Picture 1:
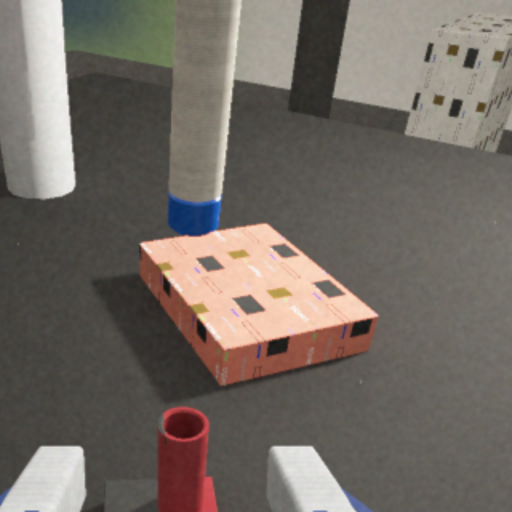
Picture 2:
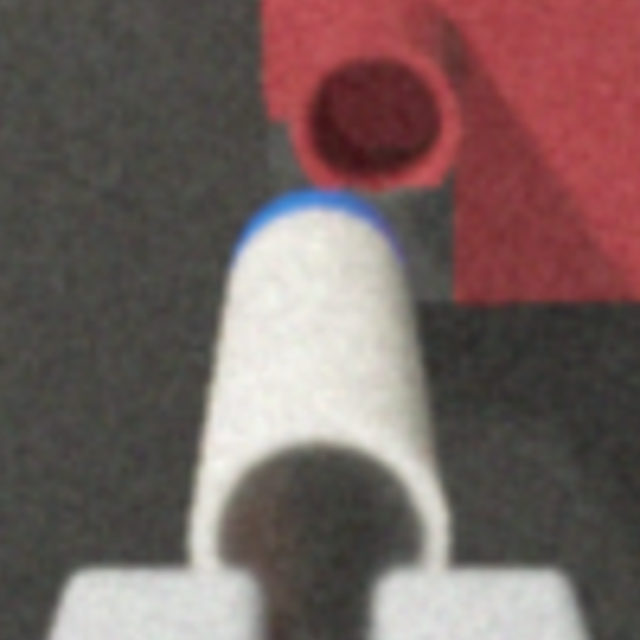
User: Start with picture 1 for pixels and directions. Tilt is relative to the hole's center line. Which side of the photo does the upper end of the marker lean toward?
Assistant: The right.
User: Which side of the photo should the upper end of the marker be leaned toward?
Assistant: The left.
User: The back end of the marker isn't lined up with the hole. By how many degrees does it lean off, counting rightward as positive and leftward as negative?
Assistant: +2°
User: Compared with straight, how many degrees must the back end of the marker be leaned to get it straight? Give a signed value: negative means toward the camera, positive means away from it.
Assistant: +4°
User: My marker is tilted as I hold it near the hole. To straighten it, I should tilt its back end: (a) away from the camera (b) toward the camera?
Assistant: a
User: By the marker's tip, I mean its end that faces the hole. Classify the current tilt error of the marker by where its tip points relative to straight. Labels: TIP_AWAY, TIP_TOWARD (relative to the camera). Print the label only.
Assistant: TIP_AWAY
